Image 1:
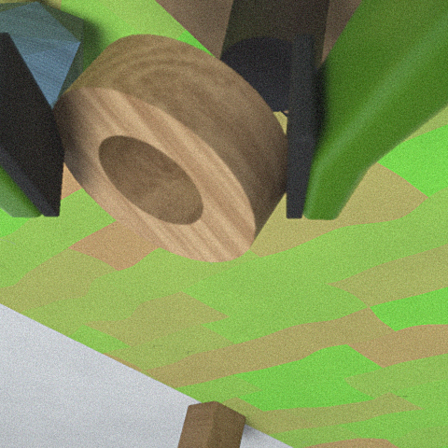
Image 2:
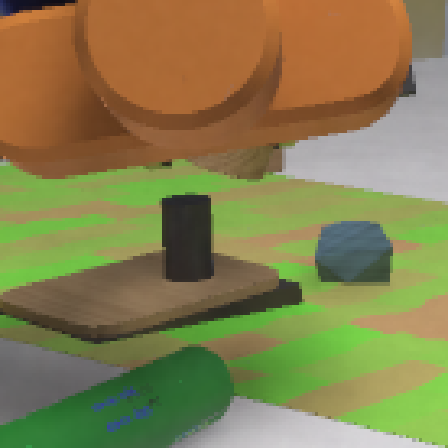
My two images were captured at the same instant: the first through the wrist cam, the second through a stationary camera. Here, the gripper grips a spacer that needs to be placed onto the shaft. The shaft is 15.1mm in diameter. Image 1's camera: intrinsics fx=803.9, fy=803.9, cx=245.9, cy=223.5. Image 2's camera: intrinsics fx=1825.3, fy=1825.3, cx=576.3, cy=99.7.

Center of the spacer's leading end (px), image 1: (192, 127)
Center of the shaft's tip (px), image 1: (268, 76)
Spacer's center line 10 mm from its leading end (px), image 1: (154, 176)
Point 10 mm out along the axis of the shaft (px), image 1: (258, 126)
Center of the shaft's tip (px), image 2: (186, 199)
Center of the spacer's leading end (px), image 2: (214, 160)
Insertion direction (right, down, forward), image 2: [0.00, 0.98, 0.18]
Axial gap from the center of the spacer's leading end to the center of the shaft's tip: 12.0 mm
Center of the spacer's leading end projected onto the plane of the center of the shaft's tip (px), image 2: (216, 198)
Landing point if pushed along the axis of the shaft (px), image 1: (207, 67)
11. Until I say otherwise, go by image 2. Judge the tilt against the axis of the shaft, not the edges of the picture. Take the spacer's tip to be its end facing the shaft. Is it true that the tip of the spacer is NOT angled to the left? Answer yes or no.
no
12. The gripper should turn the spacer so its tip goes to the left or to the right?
So the tip goes to the right.
